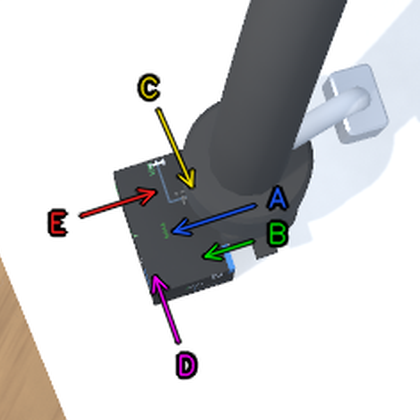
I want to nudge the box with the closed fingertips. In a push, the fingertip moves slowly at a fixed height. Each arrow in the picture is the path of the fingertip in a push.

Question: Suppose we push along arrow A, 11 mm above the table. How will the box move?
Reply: It slides along with almost no turn.
